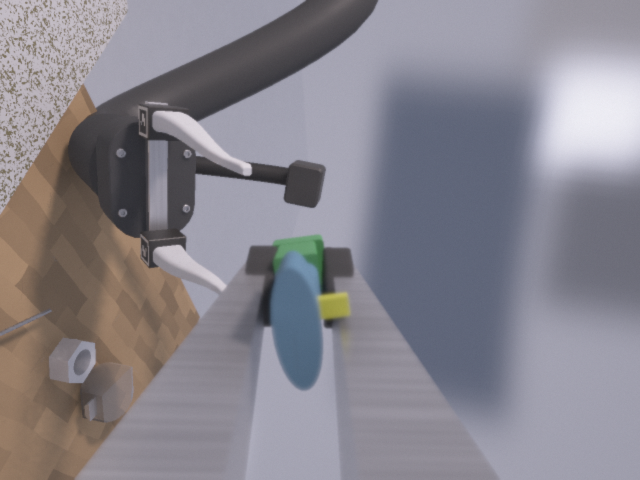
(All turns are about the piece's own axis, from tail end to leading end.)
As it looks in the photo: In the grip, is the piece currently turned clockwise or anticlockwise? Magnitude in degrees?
9° anticlockwise
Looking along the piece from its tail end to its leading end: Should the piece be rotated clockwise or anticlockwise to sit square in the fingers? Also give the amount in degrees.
9° clockwise
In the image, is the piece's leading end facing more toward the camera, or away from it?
away
